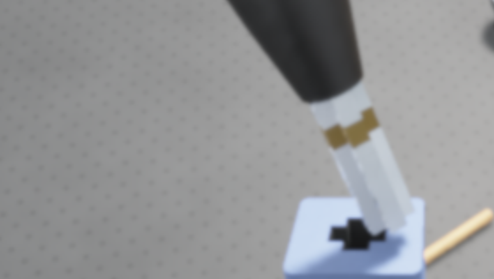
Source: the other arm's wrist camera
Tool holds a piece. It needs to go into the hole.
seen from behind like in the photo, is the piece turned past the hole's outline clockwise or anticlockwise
anticlockwise
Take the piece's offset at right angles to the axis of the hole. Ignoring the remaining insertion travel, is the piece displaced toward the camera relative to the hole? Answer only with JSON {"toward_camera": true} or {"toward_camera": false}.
{"toward_camera": true}
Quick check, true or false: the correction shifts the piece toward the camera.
False
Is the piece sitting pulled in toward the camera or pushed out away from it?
Pulled in toward the camera, 1 mm.
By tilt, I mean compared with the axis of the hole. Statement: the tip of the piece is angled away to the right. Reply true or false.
true
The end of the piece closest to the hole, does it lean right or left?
It leans right.
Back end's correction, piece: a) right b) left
a
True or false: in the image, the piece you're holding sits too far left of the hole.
False
